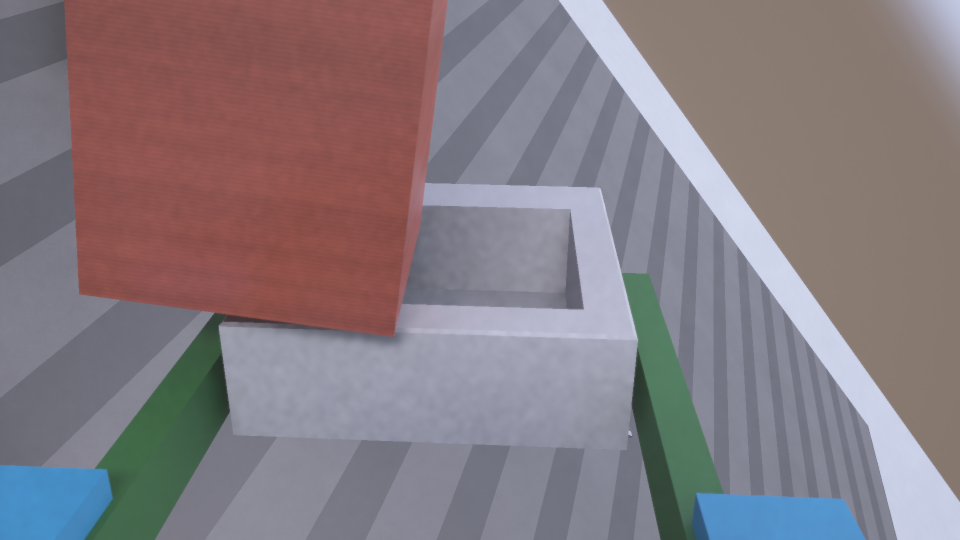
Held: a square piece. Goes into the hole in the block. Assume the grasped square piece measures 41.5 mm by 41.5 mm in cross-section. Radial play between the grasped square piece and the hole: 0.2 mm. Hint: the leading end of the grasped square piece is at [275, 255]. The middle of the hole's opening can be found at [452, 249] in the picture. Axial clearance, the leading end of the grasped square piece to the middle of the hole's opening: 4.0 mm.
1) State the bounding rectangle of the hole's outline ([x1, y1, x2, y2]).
[300, 203, 584, 309]
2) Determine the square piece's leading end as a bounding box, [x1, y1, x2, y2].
[79, 194, 419, 336]
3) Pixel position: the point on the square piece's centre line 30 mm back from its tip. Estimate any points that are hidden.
[285, 60]
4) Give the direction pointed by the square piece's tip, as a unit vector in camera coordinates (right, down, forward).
[-0.14, 0.91, 0.39]
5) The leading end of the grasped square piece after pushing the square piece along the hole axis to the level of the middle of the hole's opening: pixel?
[277, 279]
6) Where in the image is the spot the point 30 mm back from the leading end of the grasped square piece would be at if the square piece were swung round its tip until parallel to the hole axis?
[255, 59]
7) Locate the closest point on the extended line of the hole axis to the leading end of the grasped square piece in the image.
[452, 227]
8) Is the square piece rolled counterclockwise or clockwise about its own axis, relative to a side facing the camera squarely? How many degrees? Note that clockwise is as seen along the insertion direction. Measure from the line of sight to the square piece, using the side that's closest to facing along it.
Clockwise, 12 degrees
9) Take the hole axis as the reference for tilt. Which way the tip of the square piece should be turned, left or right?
It should be turned to the right.
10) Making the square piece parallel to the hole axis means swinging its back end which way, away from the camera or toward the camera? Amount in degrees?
0 degrees
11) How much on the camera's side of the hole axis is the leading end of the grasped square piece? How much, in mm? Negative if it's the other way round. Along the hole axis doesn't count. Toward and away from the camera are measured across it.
8.6
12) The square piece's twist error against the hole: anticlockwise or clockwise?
The twist error is anticlockwise.
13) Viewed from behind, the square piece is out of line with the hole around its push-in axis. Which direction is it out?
Counterclockwise
